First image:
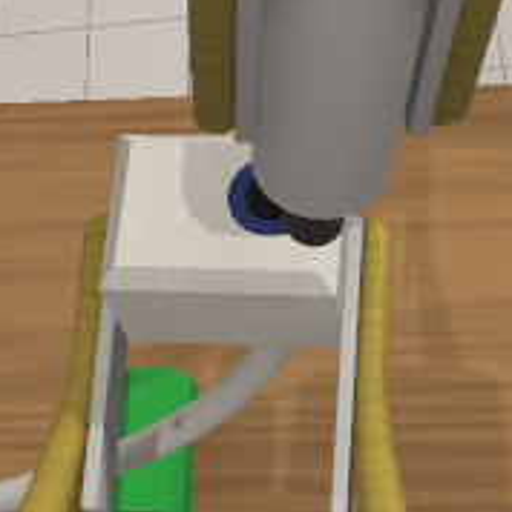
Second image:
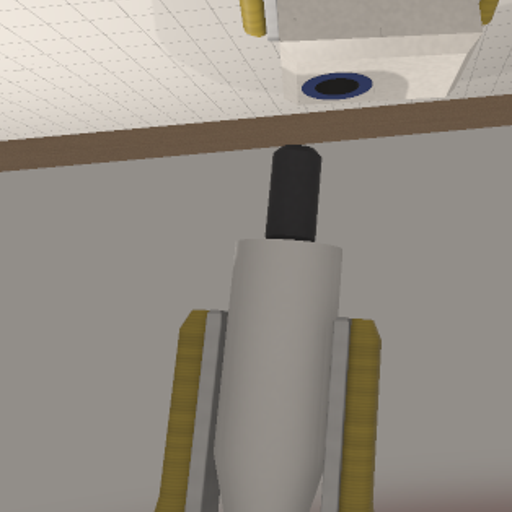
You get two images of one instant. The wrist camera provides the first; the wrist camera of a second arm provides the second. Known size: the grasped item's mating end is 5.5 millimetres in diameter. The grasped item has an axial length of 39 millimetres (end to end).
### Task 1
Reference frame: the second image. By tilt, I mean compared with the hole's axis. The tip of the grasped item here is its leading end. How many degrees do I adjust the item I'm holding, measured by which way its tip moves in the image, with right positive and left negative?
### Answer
-8.6°
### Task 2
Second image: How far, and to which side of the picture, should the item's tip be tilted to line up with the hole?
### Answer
8.6° to the left
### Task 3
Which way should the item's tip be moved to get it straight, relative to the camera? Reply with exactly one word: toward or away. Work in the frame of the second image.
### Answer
away
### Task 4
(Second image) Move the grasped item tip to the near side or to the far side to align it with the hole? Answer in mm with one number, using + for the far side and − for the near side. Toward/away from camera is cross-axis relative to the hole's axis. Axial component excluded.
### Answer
9
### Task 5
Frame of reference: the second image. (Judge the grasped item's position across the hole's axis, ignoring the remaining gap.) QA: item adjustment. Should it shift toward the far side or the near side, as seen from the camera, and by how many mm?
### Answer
Far side, 9 mm
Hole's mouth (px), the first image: (272,195)
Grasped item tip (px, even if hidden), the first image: (312,224)
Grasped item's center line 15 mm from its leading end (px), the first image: (324,131)
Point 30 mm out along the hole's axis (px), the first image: (228,15)
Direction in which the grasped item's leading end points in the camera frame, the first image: [-0.05, 0.39, 0.92]
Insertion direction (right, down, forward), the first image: [0.10, 0.35, 0.93]
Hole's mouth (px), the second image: (337,86)
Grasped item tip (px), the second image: (298,148)
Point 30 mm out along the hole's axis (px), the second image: (357,323)
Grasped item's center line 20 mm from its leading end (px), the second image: (282,331)
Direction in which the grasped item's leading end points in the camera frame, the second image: [0.06, -0.97, 0.25]
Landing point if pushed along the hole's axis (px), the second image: (292,61)
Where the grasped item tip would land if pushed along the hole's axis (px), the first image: (322,274)
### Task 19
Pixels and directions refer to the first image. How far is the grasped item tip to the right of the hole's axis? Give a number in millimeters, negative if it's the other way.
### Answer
3
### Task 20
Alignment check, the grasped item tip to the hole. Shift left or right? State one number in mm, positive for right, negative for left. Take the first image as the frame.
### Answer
-3
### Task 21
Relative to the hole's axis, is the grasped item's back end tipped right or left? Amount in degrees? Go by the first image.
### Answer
Right, 9.0°
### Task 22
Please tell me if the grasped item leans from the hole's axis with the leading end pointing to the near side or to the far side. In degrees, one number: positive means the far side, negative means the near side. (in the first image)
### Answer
-0.8
